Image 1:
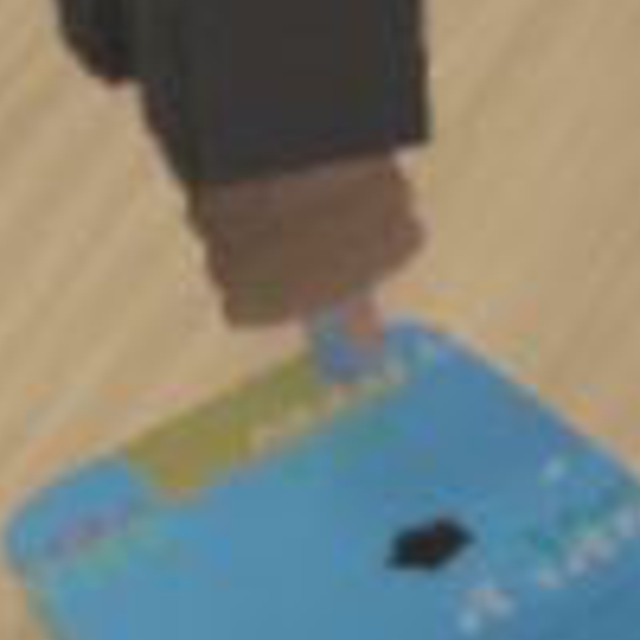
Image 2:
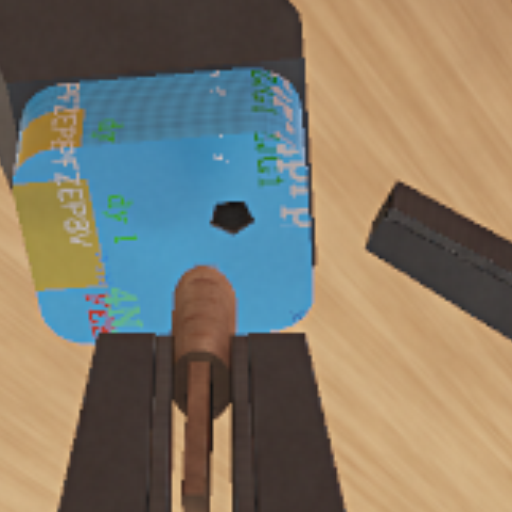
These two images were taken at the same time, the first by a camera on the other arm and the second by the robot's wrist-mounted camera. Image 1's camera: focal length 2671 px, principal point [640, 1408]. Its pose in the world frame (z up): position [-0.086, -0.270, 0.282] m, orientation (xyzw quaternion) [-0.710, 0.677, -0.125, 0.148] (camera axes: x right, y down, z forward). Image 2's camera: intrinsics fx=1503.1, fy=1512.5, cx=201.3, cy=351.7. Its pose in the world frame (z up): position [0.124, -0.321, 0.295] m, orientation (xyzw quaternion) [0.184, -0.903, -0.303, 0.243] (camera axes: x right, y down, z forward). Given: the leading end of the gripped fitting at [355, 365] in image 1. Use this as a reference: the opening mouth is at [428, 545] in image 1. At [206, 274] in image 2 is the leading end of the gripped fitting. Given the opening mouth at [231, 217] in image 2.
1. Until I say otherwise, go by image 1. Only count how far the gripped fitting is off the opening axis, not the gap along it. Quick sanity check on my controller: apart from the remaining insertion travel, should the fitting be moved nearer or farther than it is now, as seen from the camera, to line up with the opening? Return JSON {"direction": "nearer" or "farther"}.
{"direction": "nearer"}
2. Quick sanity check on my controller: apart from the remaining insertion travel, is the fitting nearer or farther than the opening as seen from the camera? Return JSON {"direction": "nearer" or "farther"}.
{"direction": "farther"}
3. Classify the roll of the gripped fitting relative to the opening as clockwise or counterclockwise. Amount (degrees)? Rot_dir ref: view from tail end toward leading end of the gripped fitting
3 degrees clockwise
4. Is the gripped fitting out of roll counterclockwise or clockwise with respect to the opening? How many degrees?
3 degrees clockwise
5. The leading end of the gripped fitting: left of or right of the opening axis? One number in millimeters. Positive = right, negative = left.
-1
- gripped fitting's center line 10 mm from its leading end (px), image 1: [298, 197]
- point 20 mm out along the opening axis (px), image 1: [330, 226]
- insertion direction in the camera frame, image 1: [0.20, 0.61, 0.77]
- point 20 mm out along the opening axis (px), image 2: [234, 327]
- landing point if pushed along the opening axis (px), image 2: [206, 218]
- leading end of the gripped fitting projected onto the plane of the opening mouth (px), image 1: [404, 523]
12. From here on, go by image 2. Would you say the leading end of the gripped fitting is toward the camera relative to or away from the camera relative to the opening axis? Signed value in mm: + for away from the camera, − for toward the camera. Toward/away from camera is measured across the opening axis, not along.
0
